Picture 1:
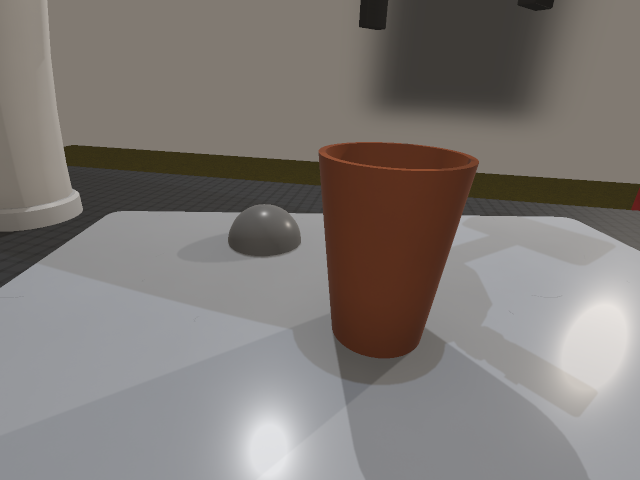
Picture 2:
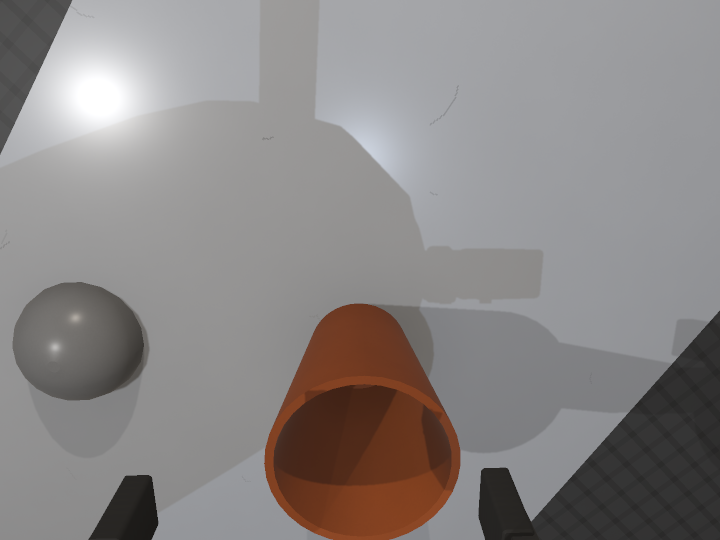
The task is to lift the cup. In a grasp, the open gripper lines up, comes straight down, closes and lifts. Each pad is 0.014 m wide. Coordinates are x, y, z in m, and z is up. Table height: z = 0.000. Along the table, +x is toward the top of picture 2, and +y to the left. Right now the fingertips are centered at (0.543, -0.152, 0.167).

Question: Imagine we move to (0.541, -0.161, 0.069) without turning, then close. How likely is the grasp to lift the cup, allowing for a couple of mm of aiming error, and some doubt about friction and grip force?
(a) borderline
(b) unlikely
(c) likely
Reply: b
